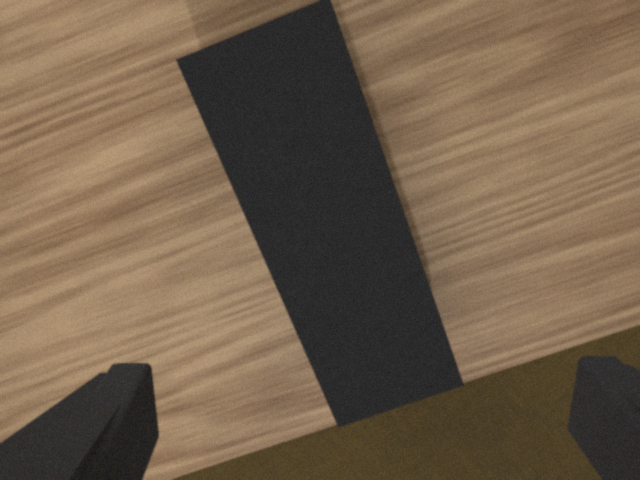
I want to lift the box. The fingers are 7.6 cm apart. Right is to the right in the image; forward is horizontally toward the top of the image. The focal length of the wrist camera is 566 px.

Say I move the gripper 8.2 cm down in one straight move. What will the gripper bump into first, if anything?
Nothing

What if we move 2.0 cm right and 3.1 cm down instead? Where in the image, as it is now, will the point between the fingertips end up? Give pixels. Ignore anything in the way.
(436, 320)

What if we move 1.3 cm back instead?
(363, 455)

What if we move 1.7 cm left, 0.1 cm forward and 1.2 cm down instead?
(277, 358)

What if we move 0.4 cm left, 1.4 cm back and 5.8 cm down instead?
(330, 321)
